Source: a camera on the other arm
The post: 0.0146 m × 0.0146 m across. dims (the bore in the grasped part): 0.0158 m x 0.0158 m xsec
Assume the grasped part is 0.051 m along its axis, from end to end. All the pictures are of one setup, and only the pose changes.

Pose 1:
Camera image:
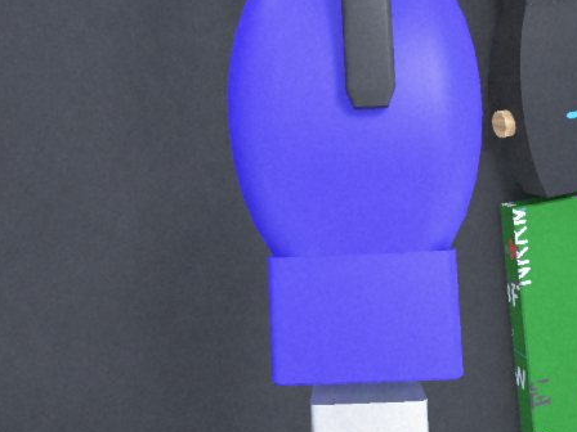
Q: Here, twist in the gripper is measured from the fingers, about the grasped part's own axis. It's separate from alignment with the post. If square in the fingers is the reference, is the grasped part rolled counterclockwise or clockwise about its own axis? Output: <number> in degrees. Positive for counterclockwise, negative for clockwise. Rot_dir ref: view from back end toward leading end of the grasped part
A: 0
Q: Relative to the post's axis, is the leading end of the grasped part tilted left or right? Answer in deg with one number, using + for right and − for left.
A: 0
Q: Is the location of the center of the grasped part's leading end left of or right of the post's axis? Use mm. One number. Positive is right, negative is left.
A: 0.0
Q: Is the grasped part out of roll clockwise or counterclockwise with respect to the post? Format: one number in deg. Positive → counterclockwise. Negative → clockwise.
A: 0
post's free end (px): [366, 388]
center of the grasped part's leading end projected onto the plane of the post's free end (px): [366, 388]
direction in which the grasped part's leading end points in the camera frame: [0.05, 1.00, -0.09]

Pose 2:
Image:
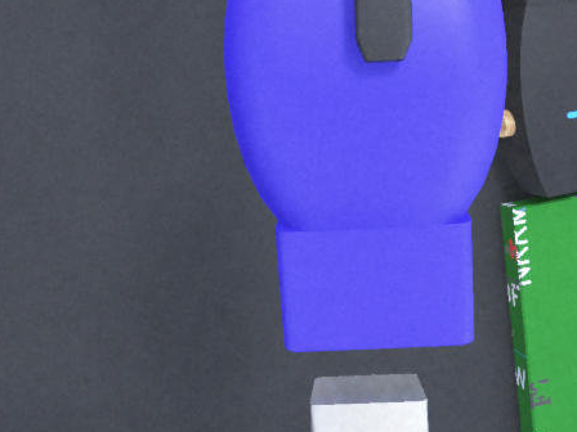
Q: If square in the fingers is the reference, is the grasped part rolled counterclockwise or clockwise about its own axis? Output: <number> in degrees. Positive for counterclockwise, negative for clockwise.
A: 0
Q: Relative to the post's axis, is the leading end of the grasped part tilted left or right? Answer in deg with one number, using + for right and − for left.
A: 0
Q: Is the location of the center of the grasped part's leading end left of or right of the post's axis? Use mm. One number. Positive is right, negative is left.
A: 1.7
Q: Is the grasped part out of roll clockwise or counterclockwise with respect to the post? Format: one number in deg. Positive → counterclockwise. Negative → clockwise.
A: -1
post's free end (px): [366, 388]
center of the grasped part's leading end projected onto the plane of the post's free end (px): [379, 387]
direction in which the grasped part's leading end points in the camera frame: [0.06, 0.98, 0.18]

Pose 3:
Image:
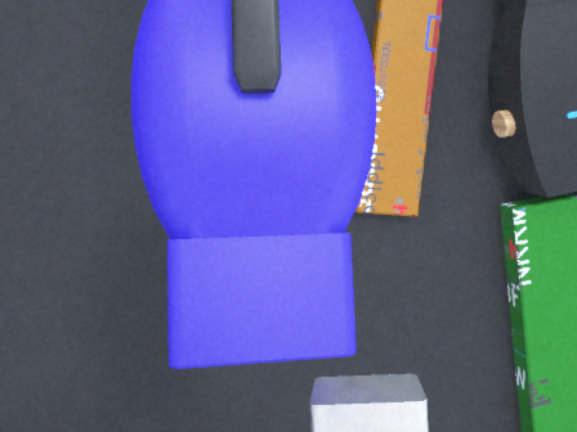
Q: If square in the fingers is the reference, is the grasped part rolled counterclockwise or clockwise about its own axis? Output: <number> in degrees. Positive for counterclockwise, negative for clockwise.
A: 8
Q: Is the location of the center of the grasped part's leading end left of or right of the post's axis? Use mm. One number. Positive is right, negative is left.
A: -14.6
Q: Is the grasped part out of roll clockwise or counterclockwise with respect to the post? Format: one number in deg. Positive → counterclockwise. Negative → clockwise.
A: 13
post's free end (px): [366, 388]
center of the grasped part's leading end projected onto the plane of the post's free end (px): [258, 391]
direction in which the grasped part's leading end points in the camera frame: [0.04, 0.99, -0.15]

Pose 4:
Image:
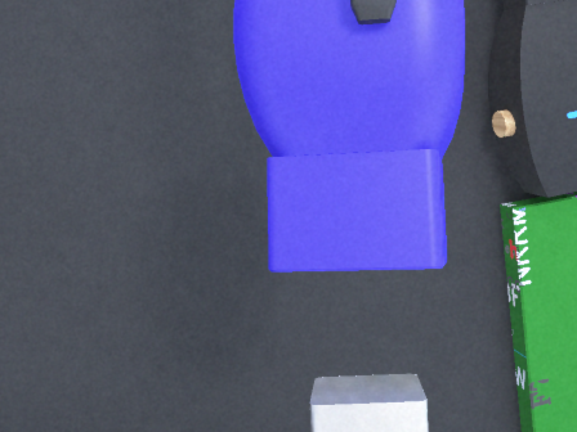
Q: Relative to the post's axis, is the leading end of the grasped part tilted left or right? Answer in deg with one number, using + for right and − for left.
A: -1
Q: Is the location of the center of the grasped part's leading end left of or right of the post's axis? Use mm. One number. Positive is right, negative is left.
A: 0.6
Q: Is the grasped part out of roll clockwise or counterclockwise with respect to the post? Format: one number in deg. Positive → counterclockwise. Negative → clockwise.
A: -9
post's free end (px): [366, 388]
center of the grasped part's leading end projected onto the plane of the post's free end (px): [370, 378]
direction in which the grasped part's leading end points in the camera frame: [0.03, 0.99, -0.13]

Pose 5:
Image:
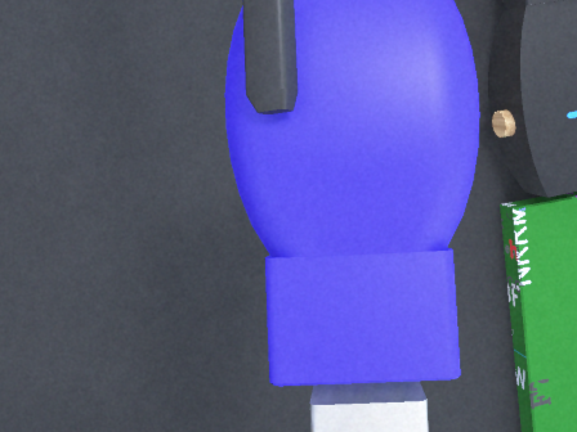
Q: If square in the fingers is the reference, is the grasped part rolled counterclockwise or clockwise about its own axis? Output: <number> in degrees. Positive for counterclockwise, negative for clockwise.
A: 30
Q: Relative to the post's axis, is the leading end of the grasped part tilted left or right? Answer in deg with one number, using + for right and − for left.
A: 0
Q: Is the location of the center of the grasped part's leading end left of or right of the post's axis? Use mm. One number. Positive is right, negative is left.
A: -0.3
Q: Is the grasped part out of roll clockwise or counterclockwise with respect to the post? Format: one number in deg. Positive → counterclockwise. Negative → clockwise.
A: 0
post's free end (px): [366, 388]
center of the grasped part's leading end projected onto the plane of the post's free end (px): [364, 388]
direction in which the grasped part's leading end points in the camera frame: [0.05, 1.00, -0.09]

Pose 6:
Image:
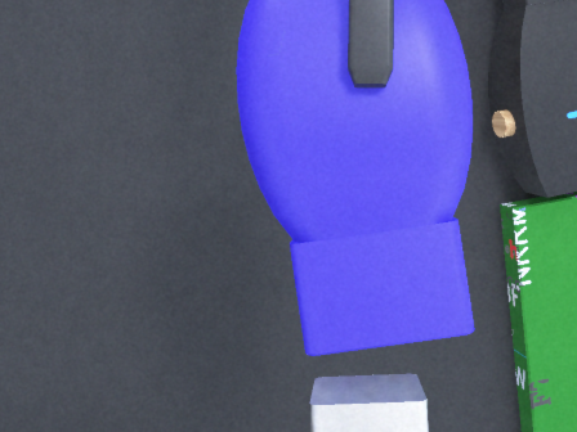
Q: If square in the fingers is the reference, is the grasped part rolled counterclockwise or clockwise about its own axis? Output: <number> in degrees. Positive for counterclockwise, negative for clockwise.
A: -1
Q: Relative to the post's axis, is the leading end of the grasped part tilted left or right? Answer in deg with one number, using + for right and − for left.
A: 5
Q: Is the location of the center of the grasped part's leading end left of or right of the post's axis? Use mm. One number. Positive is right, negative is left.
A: 3.1
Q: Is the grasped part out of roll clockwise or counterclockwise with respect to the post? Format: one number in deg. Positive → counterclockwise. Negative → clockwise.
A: 0
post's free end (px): [366, 388]
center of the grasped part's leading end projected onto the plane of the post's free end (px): [388, 370]
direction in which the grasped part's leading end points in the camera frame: [0.14, 0.99, -0.02]

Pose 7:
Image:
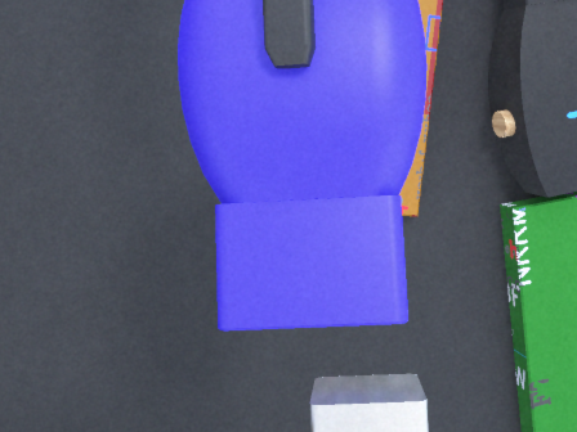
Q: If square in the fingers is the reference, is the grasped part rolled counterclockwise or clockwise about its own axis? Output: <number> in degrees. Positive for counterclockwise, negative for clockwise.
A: 7
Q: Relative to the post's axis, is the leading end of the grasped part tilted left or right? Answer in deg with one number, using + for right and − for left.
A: 0
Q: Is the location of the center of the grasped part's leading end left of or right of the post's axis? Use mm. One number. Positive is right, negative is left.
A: -5.9
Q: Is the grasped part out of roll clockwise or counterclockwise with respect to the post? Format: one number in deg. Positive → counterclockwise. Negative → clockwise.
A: -2
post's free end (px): [366, 388]
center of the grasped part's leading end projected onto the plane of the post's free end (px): [322, 391]
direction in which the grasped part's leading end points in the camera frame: [0.05, 0.99, -0.15]

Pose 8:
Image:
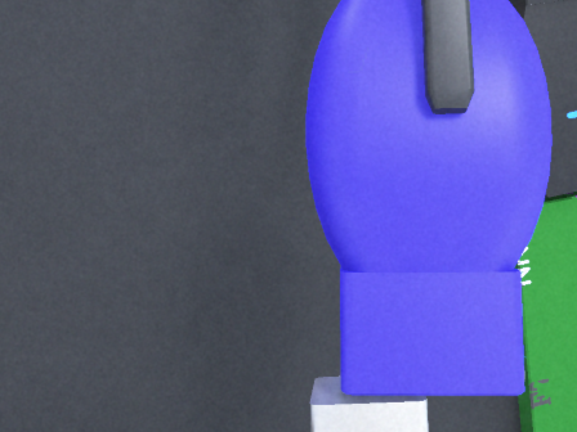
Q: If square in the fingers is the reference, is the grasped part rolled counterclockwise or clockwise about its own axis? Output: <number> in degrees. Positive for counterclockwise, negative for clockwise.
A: 0
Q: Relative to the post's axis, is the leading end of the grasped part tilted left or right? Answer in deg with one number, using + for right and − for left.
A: -2
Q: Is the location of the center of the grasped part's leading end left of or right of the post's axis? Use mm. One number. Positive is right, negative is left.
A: 7.9
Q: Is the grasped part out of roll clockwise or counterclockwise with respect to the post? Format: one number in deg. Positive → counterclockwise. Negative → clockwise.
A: 0
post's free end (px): [366, 388]
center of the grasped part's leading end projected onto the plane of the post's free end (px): [424, 378]
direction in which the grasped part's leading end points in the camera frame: [0.01, 1.00, -0.08]
